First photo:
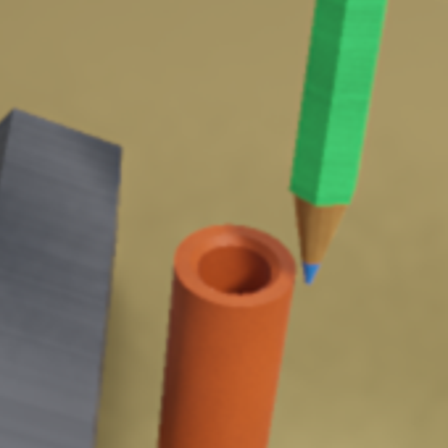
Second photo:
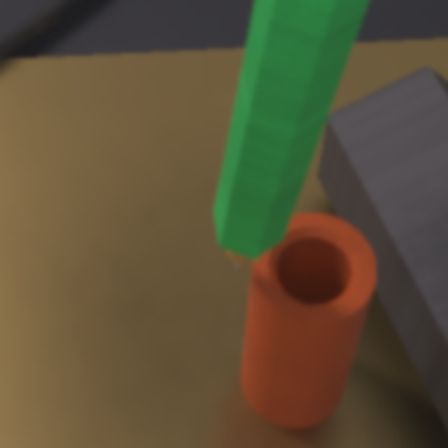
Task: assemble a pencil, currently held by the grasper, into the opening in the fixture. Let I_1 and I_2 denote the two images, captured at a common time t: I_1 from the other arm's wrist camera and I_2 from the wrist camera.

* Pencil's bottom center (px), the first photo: (308,282)
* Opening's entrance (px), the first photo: (235,264)
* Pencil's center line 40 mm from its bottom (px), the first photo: (344,48)
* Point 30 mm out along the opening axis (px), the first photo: (255,111)
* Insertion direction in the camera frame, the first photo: [-0.14, 0.69, 0.71]
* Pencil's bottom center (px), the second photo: (237,264)
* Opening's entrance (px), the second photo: (314,266)
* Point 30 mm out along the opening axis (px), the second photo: (333,164)
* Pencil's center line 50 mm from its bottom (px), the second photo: (275,126)
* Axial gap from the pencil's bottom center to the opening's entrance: 0.12 cm
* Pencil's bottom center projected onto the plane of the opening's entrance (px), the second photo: (237,267)
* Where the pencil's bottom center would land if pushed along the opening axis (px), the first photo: (307,287)
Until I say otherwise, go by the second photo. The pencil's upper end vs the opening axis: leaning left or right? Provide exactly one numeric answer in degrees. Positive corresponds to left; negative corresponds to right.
-4.2
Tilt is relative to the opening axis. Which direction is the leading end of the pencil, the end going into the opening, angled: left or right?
left
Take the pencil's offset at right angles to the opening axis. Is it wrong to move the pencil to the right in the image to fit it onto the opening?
No
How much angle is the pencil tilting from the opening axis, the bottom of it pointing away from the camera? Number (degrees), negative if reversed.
7.8
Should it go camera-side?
No.
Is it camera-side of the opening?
Yes.
